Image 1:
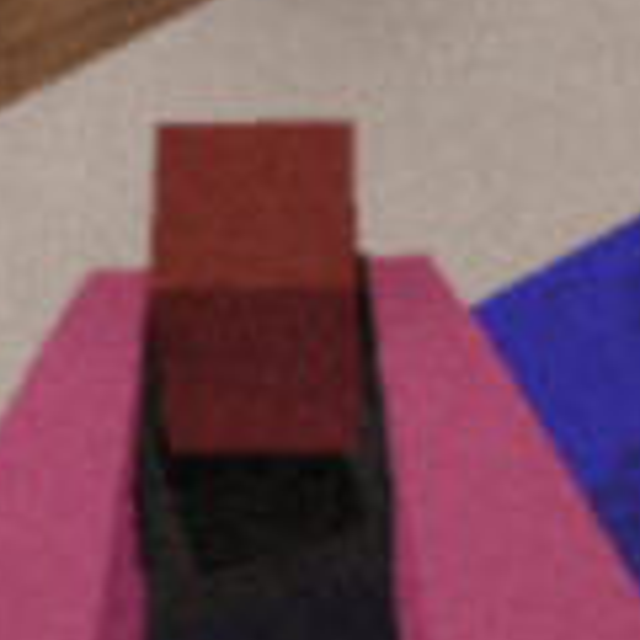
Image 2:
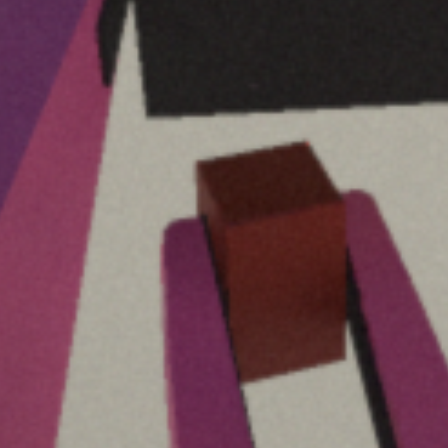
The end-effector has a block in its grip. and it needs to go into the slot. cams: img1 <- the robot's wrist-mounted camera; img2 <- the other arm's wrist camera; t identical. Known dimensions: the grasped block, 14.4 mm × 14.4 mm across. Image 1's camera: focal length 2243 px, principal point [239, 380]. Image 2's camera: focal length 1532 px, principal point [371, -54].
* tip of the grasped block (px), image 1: [265, 373]
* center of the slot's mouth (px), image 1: [258, 475]
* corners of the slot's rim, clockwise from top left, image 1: [149, 428], [316, 376], [372, 523], [199, 578]
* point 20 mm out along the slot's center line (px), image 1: [237, 354]
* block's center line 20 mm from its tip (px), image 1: [255, 229]
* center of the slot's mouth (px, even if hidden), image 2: [276, 62]
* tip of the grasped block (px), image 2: [268, 179]
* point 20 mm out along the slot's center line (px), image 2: [287, 208]
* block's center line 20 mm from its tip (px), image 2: [272, 315]
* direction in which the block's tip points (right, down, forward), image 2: [0.01, -0.91, -0.42]
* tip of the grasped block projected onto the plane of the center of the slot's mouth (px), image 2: [259, 63]
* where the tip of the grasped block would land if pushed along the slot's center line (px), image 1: [280, 467]
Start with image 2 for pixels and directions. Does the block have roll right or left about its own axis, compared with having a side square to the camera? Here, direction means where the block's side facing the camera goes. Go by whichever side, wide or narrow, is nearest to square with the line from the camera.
right
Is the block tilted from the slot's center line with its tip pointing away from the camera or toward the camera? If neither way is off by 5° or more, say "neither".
neither
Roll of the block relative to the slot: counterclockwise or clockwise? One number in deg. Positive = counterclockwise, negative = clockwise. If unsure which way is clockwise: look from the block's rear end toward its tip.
-18
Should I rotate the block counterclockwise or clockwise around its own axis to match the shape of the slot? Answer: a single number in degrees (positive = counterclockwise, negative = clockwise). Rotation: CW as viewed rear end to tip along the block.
18
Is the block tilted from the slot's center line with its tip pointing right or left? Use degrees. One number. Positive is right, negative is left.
3
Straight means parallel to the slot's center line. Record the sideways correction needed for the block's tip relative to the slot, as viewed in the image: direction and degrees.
Left, 3°
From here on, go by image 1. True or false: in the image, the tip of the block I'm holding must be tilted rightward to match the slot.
True
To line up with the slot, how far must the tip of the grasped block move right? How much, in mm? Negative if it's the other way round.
-1.9
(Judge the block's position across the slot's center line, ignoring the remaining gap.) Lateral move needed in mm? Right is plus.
-1.9 mm
